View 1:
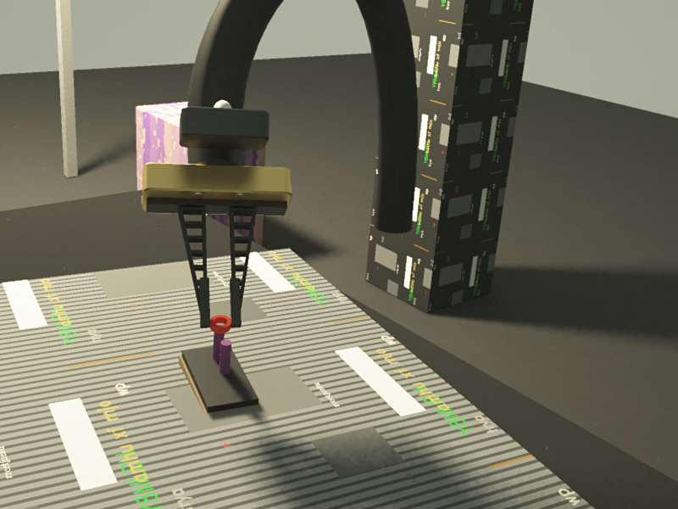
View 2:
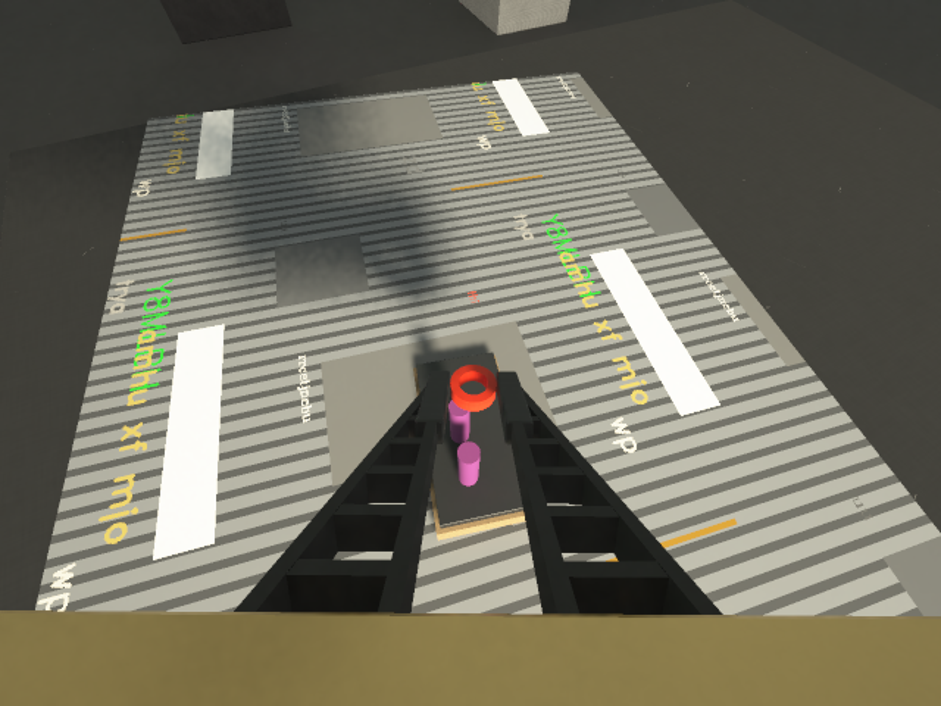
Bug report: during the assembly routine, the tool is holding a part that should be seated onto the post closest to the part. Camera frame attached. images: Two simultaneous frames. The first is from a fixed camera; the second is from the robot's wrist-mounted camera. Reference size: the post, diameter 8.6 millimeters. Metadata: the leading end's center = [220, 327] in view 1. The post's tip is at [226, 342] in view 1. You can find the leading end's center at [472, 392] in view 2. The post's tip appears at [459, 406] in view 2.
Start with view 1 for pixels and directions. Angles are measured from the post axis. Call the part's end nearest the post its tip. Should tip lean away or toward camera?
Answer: toward
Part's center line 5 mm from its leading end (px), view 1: [220, 322]
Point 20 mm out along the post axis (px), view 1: [227, 321]
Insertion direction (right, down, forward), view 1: [-0.11, 0.89, 0.45]
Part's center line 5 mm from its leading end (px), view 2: [473, 384]
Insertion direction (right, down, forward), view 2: [-0.01, 0.58, 0.82]
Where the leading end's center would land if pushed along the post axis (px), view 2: [472, 409]
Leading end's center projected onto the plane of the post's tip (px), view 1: [219, 341]
